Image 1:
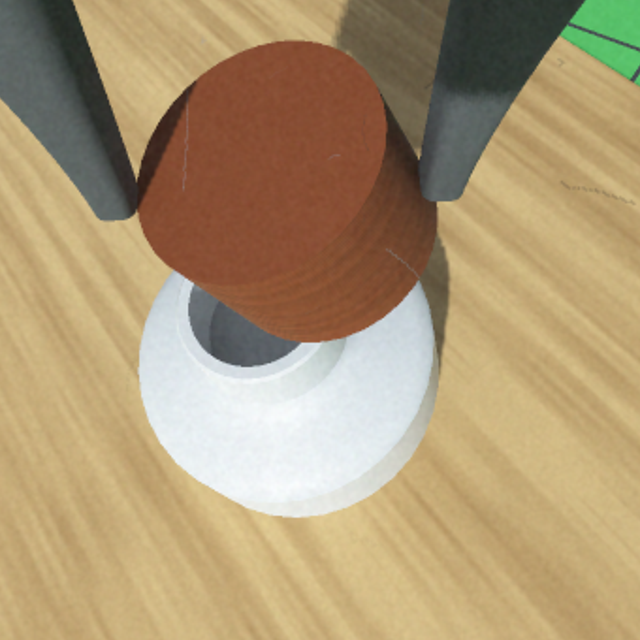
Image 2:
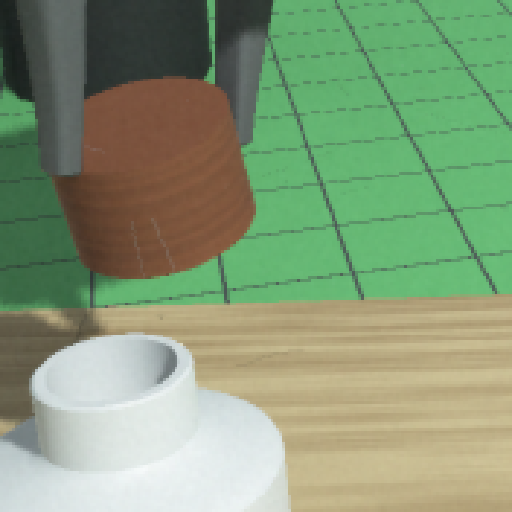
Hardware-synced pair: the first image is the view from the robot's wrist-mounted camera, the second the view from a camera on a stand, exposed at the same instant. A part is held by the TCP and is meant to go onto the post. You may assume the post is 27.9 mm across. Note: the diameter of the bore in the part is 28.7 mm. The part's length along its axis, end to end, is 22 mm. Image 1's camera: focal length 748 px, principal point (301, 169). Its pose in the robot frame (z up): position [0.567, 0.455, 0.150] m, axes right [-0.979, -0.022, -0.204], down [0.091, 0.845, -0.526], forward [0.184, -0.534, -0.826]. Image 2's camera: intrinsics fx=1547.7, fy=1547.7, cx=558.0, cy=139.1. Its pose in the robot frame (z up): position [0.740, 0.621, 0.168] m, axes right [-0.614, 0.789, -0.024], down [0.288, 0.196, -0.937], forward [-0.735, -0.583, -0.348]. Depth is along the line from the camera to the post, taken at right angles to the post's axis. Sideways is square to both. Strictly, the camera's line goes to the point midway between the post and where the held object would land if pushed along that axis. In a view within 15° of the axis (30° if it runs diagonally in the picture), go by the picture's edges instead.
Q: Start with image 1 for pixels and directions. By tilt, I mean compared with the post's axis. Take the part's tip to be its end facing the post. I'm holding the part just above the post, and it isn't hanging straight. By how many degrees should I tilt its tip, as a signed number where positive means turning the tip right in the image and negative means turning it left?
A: -11°
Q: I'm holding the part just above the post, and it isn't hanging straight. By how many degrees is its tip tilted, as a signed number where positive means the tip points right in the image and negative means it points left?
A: 11°
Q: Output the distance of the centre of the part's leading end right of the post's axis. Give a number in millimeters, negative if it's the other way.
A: 14
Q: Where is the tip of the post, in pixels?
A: (254, 299)
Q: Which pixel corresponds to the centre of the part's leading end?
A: (324, 229)
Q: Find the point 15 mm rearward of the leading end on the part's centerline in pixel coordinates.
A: (278, 179)
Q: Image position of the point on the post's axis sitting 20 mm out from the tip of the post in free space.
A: (218, 245)
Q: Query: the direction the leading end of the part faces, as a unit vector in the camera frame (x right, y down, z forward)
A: [0.40, 0.47, 0.79]
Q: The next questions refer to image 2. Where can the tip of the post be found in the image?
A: (112, 368)
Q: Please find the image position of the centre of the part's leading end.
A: (167, 227)
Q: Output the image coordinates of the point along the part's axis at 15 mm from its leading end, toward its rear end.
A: (146, 156)
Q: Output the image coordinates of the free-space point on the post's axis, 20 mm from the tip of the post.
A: (97, 265)
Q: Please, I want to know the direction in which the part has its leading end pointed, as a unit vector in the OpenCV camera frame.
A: [0.12, 0.85, 0.51]
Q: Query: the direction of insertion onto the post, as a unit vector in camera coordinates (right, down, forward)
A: [0.02, 0.94, 0.35]
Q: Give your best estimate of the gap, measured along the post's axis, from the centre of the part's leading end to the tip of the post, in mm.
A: 21
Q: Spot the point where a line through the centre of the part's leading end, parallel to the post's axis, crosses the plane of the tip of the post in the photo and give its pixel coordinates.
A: (180, 334)
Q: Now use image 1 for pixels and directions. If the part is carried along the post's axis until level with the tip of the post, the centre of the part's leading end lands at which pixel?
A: (347, 289)
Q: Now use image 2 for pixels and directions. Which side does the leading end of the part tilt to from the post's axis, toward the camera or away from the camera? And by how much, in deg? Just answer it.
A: 8 degrees away
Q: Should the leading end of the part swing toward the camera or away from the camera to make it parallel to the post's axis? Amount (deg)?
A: 8 degrees toward
